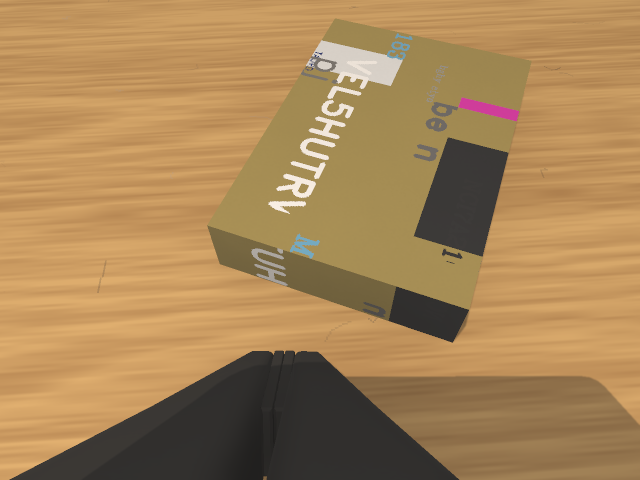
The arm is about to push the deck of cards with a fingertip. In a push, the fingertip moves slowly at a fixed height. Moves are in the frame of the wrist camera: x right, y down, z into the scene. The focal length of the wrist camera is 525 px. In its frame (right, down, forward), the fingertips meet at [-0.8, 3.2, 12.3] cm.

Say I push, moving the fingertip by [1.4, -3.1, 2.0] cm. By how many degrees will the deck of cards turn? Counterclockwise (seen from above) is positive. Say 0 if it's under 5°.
0

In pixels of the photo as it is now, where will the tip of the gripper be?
[342, 246]

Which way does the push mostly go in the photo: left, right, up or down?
up
